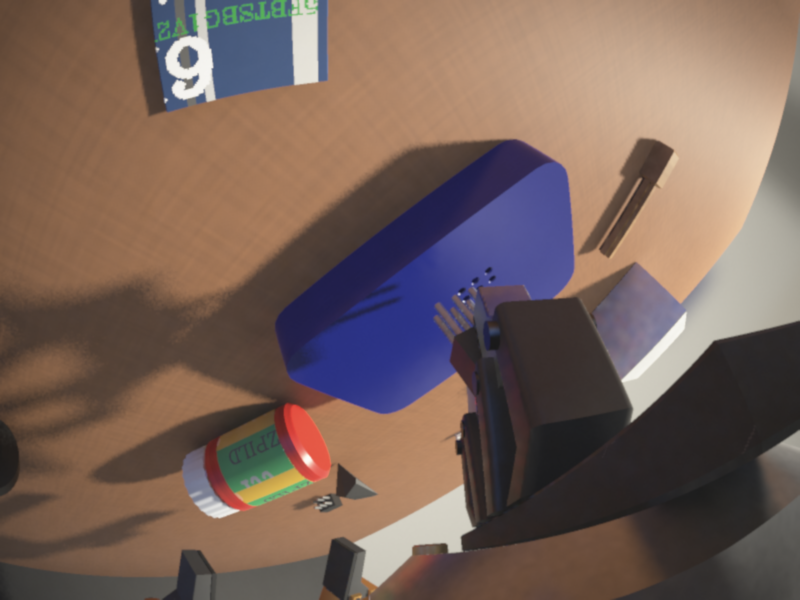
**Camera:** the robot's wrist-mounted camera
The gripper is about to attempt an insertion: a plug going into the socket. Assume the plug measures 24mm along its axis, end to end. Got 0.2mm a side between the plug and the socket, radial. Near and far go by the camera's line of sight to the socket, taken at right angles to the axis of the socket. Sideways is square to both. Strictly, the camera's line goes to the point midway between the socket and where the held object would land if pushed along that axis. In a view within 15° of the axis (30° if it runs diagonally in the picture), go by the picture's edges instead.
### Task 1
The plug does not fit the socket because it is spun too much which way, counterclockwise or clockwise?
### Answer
clockwise
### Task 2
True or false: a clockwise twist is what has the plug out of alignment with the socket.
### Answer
True
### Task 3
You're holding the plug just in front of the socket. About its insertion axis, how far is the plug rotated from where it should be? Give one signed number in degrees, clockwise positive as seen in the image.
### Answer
+26°
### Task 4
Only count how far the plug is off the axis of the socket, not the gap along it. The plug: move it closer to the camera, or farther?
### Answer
Farther
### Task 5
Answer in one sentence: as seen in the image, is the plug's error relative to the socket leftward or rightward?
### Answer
Its error is leftward.
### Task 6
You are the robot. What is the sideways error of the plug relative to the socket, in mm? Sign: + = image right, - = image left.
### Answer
-8 mm
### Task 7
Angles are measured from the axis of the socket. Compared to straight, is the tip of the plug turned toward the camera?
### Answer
Yes
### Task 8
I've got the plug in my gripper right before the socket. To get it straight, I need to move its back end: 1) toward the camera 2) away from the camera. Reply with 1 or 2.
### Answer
1
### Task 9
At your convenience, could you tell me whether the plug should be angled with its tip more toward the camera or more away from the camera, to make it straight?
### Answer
Away
